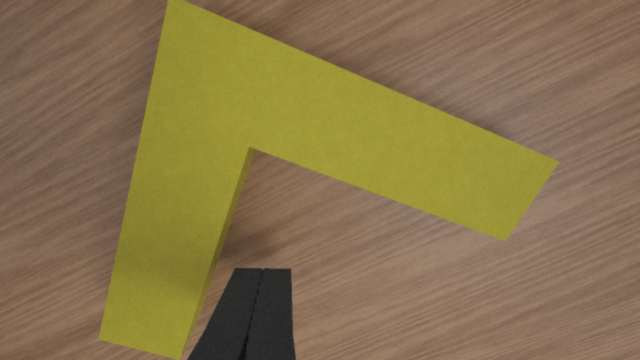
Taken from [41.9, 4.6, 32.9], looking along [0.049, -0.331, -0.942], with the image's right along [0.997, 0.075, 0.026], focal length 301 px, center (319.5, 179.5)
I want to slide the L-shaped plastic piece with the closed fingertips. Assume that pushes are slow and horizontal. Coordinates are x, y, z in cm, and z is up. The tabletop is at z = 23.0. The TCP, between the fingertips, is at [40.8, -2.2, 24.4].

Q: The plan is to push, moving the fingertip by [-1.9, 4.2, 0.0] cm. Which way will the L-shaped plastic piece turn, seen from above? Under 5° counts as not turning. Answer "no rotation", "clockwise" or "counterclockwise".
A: clockwise

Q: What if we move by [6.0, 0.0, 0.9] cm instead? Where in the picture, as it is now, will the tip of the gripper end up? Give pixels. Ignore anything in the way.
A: [451, 311]
